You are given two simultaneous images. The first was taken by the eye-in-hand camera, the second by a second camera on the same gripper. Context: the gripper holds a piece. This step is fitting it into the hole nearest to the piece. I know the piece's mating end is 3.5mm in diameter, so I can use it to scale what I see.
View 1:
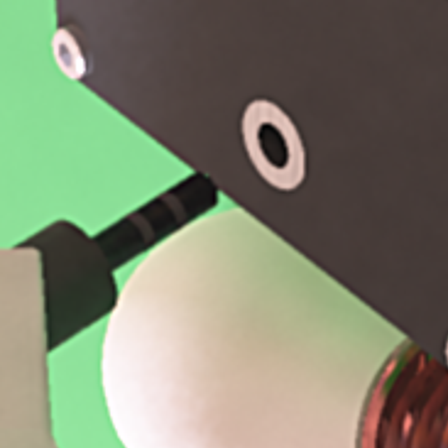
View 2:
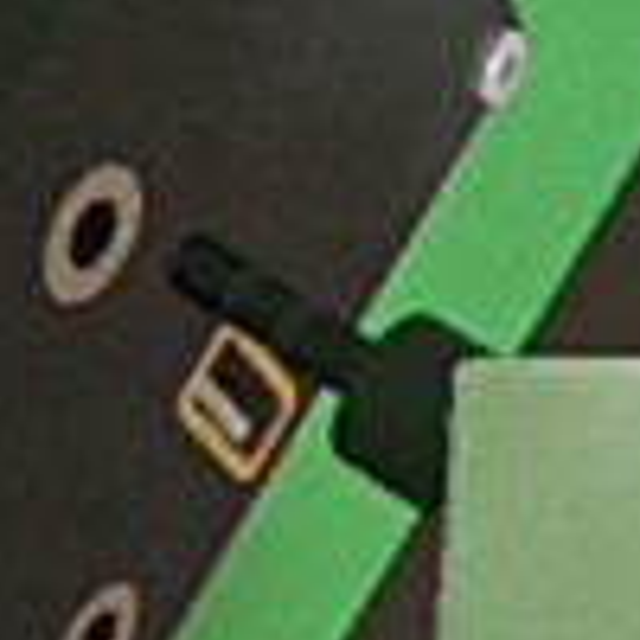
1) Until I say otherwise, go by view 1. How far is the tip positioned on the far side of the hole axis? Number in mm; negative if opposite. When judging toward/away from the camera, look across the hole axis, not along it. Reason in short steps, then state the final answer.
View 1: tip at [209, 187], hole at [273, 145]
View 2: tip at [182, 257], hole at [92, 233]
Let g be the gap along the axis, d the offset away from view 1's camera, and s the offset downward in view 1
s ≈ 0.8 mm
In view 1 it looks 6.2 mm out along the axis: 0.85 g + 0.52 d = 6.2
In view 2 it looks -0.9 mm across the axis (down is positive): -0.86 d + 0.51 s = -0.9
Solving: g = 6.4 mm, d = 1.5 mm
So: 1.5
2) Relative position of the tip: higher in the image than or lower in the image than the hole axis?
lower
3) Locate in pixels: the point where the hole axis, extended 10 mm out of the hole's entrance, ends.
[176, 191]
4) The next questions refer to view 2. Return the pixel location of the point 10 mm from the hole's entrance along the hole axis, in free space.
[245, 307]
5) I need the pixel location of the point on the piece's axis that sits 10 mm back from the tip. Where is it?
[327, 349]
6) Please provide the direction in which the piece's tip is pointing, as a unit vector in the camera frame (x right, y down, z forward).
[-0.80, -0.51, 0.30]
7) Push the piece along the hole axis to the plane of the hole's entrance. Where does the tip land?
[86, 211]
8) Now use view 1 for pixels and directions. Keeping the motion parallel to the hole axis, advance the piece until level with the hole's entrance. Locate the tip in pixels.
[268, 158]
